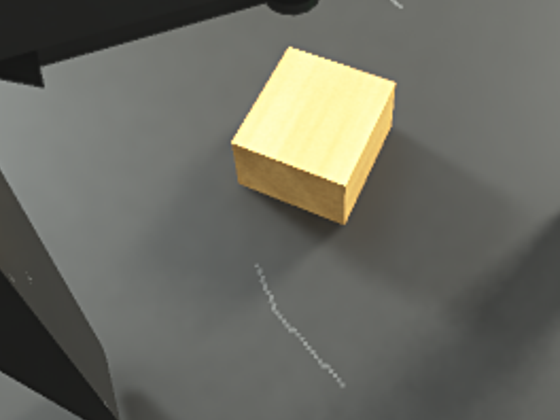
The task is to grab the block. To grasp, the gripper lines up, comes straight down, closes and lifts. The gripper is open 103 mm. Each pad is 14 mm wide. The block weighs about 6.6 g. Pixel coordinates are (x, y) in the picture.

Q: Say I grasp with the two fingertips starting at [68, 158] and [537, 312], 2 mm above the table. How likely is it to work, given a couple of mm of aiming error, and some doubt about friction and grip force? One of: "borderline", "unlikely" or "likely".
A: borderline
